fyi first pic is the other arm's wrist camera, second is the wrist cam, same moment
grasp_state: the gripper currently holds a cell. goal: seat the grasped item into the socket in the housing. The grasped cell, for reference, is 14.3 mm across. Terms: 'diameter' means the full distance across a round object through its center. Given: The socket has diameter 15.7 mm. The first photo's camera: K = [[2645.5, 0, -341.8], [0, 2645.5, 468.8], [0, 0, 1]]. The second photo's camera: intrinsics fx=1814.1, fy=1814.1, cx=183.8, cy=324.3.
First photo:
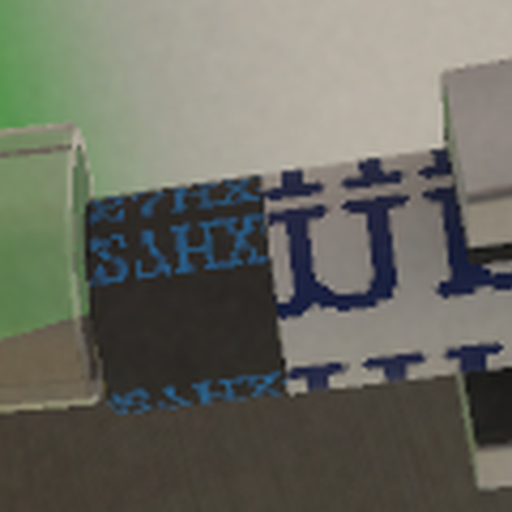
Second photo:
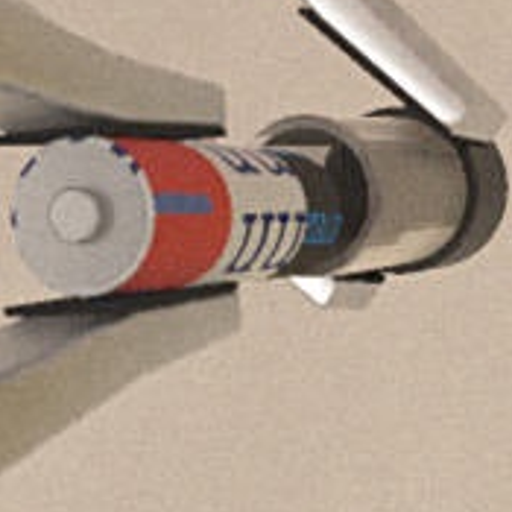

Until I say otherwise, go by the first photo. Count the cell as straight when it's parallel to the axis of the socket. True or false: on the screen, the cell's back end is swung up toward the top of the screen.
True

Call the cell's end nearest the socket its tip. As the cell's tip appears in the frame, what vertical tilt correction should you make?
Tip tilted up

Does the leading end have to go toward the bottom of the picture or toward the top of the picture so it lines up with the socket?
up

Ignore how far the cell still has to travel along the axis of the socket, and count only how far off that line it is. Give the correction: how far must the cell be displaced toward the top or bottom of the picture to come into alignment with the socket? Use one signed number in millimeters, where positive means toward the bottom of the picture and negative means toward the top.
-3.0 mm
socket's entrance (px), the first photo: [88, 263]
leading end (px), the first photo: [98, 308]
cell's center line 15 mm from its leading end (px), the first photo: [332, 276]
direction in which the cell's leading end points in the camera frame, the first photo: [-0.96, 0.12, 0.26]
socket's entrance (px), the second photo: [303, 197]
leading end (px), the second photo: [282, 214]
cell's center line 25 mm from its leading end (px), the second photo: [193, 215]
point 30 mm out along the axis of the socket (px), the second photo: [187, 205]
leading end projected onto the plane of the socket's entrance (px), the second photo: [284, 214]
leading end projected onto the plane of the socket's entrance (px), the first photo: [91, 309]
